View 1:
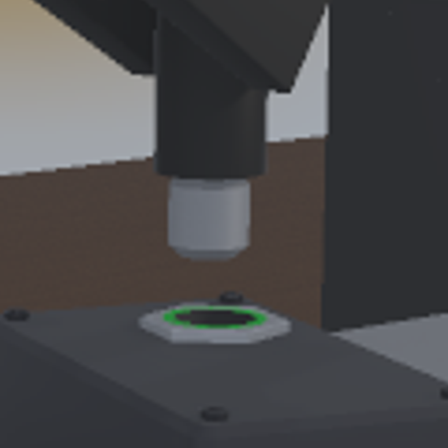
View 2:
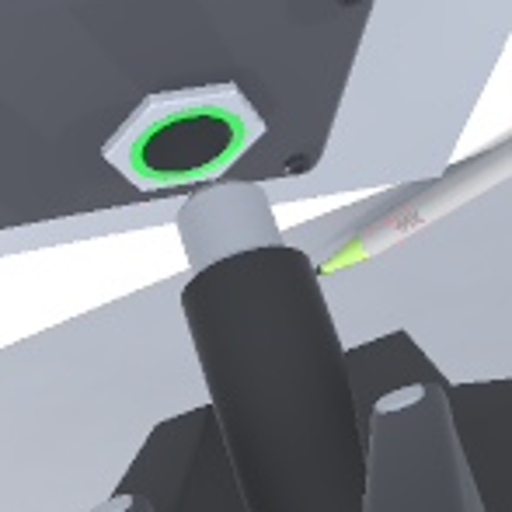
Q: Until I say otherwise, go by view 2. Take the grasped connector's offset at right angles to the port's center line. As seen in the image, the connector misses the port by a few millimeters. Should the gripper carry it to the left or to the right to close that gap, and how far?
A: To the left, 1.6 mm
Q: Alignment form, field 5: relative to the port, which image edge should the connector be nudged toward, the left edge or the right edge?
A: Left edge
